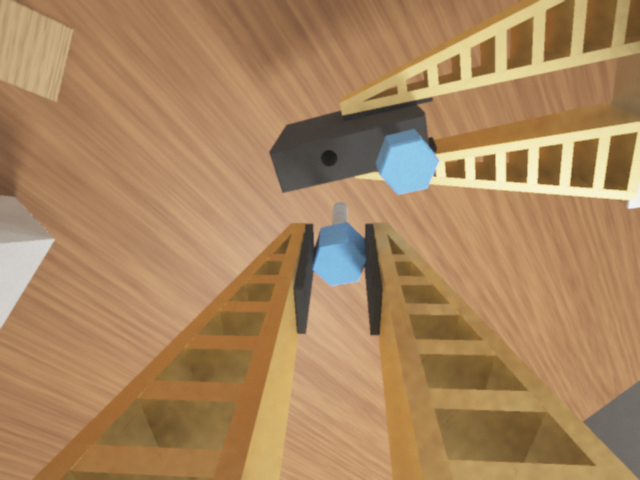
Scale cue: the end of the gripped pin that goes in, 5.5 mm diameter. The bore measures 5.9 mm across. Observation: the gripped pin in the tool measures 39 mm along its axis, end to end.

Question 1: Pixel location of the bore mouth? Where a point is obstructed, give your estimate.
(329, 158)
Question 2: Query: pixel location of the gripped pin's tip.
(340, 208)
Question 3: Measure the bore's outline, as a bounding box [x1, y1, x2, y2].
[320, 150, 337, 166]
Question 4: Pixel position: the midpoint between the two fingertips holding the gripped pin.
(339, 243)
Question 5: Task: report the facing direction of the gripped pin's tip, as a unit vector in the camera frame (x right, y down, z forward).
[0.06, -0.51, 0.86]
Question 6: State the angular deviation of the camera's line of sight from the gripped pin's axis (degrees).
24
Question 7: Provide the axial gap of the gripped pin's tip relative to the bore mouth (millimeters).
0.2
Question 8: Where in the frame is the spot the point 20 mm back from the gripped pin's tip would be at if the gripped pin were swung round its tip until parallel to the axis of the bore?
(339, 233)
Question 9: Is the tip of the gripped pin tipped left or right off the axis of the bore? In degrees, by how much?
0°
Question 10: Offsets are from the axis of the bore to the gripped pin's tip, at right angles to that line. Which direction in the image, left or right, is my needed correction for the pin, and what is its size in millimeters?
Left, 5.1 mm
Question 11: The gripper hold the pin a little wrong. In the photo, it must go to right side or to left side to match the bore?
Left side
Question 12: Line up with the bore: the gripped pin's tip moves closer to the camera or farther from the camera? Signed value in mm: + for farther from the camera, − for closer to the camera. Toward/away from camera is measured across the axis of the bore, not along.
-18.8
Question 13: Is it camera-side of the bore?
No.
